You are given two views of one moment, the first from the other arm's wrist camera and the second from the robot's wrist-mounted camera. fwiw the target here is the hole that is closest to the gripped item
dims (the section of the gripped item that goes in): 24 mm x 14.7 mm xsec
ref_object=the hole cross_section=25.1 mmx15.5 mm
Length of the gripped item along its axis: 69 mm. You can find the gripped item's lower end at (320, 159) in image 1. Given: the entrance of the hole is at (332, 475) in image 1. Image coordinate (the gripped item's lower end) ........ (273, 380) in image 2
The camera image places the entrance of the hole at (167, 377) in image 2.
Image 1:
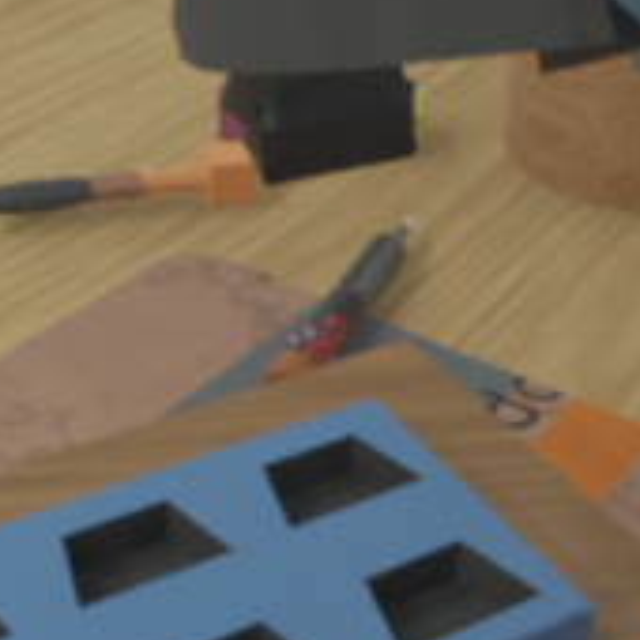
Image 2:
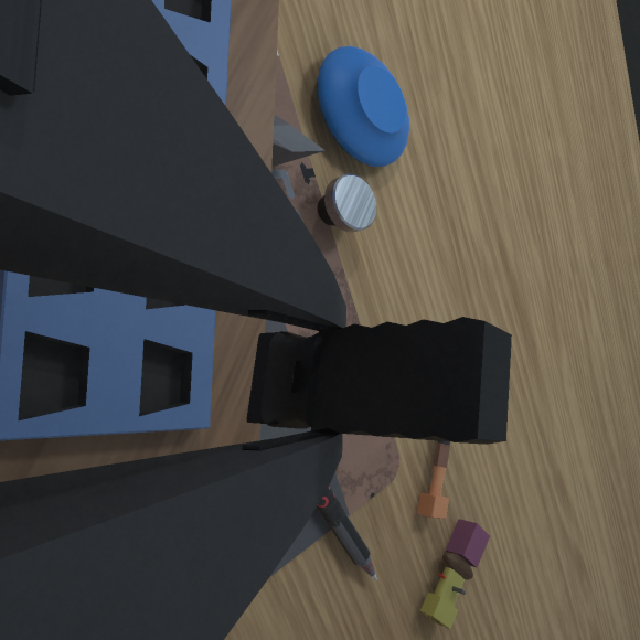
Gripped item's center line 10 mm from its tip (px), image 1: (316, 92)
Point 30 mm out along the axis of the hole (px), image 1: (341, 318)
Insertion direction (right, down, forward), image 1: [-0.03, 0.85, 0.53]
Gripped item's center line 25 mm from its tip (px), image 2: (340, 381)
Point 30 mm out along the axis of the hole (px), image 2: (207, 378)
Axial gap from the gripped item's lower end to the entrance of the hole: 52.8 mm
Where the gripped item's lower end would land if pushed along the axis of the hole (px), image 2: (192, 379)
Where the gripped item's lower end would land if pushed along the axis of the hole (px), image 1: (309, 447)
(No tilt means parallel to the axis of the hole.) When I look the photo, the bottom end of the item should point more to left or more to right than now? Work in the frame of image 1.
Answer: left
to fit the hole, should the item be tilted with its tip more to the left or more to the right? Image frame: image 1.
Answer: left
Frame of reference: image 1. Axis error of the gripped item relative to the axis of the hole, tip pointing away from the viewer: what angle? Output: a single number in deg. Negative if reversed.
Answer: -8.4
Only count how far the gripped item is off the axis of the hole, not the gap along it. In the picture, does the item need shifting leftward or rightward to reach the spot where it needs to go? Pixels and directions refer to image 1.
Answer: It needs shifting rightward.
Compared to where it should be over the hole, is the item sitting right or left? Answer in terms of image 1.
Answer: left
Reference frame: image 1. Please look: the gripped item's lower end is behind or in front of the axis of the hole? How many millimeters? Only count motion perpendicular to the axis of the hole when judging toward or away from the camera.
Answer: 7.0 mm behind
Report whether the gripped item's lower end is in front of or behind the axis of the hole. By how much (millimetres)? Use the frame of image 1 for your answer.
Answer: 7.0 mm behind
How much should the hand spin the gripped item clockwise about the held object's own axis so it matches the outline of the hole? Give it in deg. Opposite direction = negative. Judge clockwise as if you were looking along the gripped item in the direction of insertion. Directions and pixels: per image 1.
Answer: -7.0
